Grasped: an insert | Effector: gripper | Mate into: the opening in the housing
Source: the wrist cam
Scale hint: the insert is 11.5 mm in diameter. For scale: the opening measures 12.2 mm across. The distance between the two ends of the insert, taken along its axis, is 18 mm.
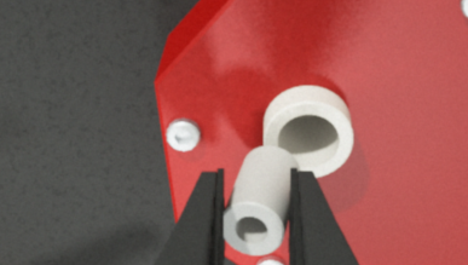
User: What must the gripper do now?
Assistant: Swing the insert's back end 11° right, pivoting on its leading end. Shift the insert 7.3 mm right and 5.0 mm towards the camera. Then slide it straight in.
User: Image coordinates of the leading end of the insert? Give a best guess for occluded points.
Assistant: (271, 171)
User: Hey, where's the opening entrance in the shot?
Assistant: (308, 141)
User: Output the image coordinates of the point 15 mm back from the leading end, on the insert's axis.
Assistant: (255, 219)
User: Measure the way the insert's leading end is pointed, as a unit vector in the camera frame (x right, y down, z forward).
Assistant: [0.15, -0.39, 0.91]
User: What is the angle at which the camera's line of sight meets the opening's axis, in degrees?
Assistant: 32°
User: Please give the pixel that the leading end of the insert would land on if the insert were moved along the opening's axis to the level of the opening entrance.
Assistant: (271, 164)
